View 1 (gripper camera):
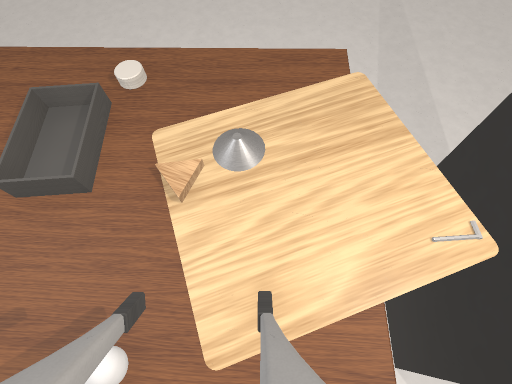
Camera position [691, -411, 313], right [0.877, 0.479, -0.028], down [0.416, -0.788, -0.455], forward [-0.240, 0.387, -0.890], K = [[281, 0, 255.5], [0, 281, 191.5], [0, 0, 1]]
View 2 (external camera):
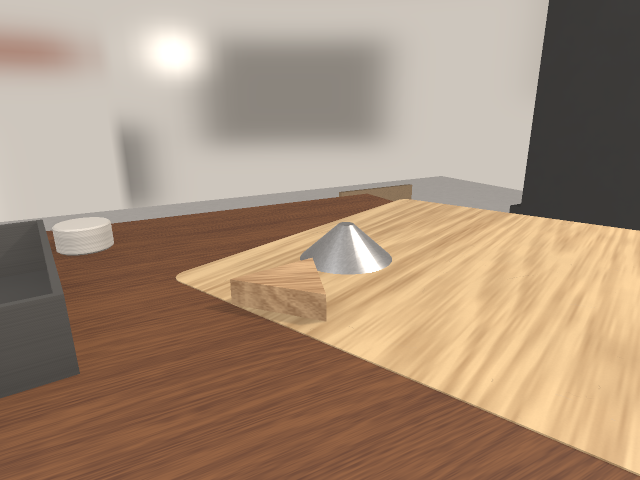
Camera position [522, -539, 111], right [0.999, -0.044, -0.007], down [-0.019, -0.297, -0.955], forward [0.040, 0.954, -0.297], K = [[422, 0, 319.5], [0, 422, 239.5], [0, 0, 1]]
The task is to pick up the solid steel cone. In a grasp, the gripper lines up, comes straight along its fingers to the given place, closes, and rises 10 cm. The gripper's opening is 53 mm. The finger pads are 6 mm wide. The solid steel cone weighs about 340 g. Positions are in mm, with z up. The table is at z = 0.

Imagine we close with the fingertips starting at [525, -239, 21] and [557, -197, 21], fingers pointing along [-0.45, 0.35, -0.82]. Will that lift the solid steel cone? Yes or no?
No
